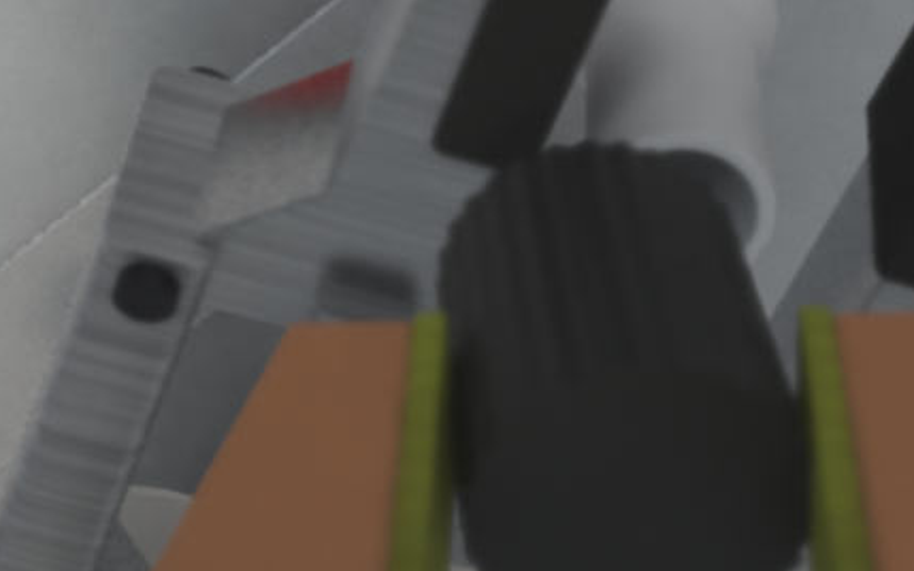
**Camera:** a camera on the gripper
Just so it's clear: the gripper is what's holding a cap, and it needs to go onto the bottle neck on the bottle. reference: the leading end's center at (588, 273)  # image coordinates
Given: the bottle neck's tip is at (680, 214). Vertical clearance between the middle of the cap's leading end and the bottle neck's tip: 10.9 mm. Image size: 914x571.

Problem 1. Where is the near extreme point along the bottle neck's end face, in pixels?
(678, 133)
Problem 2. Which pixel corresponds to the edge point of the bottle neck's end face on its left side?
(586, 217)
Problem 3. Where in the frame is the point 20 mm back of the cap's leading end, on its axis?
(636, 489)
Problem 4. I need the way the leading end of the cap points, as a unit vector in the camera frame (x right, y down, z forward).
[-0.07, -0.42, 0.91]
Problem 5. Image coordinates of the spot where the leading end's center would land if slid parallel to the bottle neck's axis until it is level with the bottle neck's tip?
(588, 171)
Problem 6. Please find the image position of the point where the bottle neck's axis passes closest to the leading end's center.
(688, 318)
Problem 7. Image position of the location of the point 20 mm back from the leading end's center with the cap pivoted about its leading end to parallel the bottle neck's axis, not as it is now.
(590, 506)
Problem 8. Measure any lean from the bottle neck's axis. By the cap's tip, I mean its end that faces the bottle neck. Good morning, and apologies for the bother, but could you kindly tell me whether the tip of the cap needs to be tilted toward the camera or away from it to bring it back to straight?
Toward
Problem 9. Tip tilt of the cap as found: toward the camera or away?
As found, the tip is tilted 2.6° away from the camera.
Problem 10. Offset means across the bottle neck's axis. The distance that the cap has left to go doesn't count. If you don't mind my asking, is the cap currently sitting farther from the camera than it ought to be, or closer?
closer
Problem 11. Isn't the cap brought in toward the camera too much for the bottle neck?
Yes
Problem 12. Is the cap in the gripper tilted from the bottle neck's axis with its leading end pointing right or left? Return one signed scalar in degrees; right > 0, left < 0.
-6.7
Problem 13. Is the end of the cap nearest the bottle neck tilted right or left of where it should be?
left
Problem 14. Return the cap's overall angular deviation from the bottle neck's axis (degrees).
7.2 degrees
